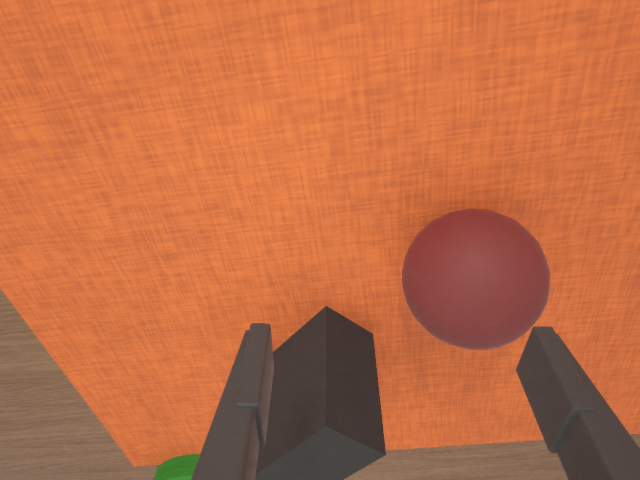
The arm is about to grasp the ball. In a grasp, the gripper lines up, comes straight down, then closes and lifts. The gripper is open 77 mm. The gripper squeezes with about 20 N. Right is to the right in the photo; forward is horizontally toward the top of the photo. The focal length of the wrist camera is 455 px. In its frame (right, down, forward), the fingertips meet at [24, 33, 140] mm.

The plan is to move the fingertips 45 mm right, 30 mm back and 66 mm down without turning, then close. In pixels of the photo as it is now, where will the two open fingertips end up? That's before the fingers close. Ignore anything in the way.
[388, 278] and [555, 280]

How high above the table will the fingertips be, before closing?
31 mm

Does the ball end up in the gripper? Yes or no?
Yes
